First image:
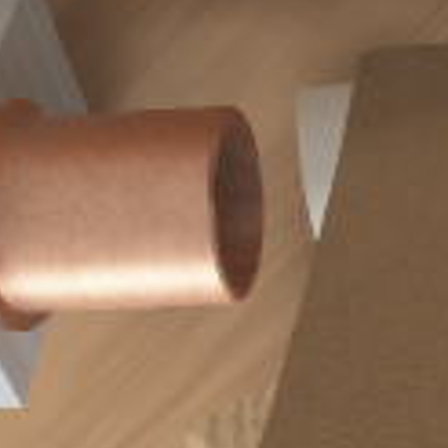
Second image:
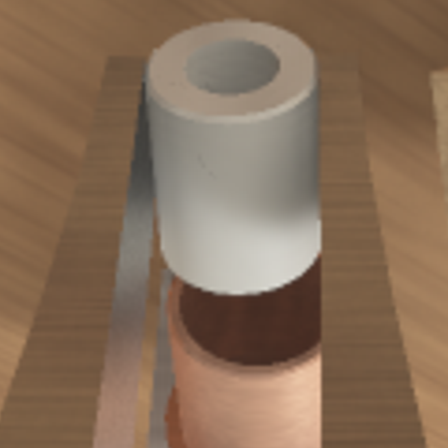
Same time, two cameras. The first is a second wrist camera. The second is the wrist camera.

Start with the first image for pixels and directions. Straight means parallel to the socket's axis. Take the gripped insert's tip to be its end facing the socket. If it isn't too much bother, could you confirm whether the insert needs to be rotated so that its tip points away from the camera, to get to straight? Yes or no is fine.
Yes

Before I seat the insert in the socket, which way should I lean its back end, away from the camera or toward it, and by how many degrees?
Toward the camera, by 6 degrees.

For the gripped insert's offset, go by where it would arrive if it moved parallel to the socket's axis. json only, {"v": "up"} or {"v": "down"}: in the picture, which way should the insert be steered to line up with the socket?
{"v": "down"}

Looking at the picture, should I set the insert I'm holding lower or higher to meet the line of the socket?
lower
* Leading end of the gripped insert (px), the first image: (312, 172)
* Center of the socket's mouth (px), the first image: (239, 203)
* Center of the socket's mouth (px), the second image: (259, 299)
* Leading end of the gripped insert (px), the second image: (241, 237)
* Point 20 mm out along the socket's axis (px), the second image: (252, 181)
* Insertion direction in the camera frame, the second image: [0.00, 0.72, 0.70]
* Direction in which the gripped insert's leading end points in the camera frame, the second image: [0.01, 0.81, 0.58]
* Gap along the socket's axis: 8.0 mm
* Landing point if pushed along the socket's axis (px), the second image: (244, 282)
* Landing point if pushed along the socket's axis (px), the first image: (239, 176)
